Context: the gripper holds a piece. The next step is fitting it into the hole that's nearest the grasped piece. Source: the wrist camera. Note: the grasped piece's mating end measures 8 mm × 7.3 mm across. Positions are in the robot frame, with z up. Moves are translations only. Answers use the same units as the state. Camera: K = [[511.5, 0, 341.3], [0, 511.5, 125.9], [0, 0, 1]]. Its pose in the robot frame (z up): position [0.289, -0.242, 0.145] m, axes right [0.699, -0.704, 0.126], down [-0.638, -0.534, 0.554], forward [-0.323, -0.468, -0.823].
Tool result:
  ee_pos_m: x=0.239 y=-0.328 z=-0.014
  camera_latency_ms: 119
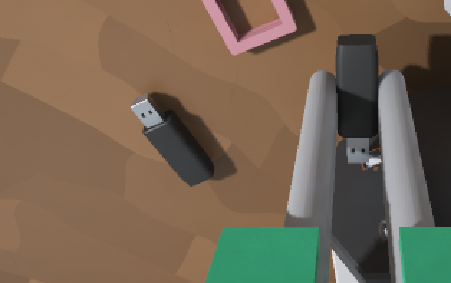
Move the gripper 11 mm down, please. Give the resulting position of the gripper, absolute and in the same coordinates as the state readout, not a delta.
x=0.239 y=-0.328 z=-0.025
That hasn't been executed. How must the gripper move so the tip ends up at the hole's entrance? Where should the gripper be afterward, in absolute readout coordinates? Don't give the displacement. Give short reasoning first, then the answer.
Now at x=0.239 y=-0.328 z=-0.014
Move by x=0.002 y=-0.007 z=-0.003
x: 0.239 + 0.002 = 0.241
y: -0.328 - 0.007 = -0.335
z: -0.014 - 0.003 = -0.017
Answer: x=0.241 y=-0.335 z=-0.017
